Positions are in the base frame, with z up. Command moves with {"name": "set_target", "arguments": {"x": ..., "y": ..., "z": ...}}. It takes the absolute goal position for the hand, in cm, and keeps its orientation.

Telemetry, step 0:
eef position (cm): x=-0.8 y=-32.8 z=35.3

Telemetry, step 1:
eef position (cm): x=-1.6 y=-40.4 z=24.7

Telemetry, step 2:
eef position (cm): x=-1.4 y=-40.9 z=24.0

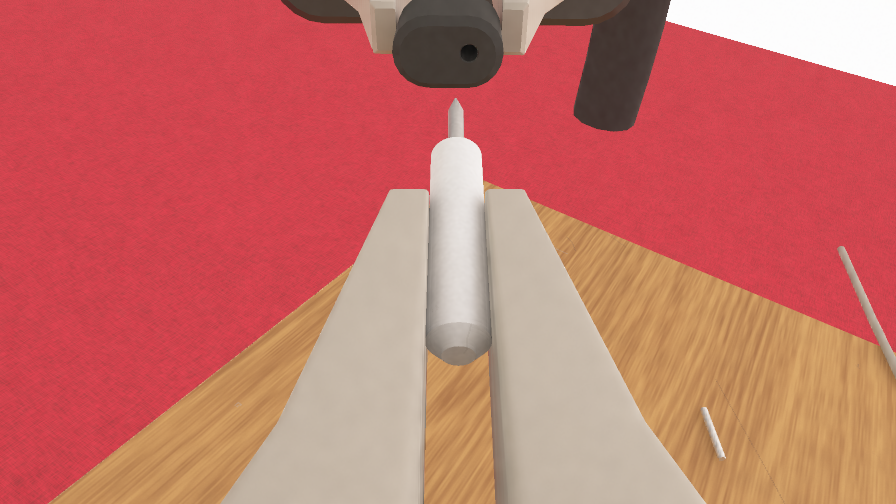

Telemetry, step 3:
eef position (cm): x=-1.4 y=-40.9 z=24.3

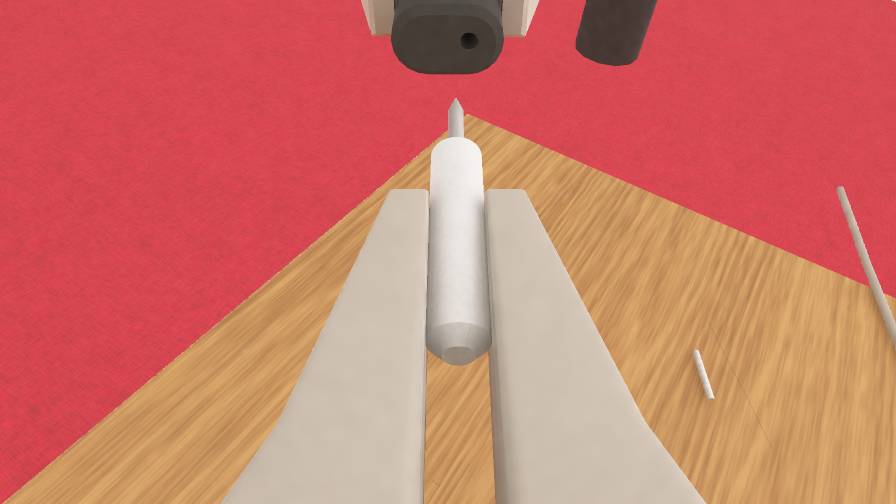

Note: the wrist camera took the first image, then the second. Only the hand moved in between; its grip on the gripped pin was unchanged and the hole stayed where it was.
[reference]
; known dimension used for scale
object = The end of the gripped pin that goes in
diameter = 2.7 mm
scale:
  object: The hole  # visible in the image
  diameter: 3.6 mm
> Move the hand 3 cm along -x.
{"name": "set_target", "arguments": {"x": -4.4, "y": -40.9, "z": 24.3}}
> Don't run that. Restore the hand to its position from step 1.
{"name": "set_target", "arguments": {"x": -1.6, "y": -40.4, "z": 24.7}}
